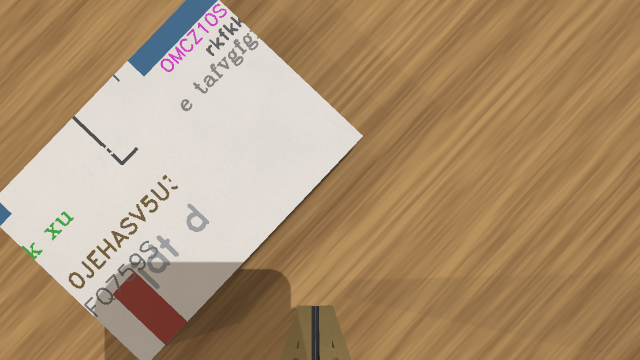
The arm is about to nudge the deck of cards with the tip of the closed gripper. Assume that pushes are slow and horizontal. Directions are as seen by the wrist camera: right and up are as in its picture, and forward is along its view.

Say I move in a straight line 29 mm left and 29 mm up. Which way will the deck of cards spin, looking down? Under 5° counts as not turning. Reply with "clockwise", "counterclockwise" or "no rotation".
no rotation

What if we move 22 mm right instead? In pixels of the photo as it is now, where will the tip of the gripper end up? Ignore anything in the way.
(387, 311)

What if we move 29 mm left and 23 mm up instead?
(220, 234)

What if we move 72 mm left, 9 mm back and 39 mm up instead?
(63, 185)
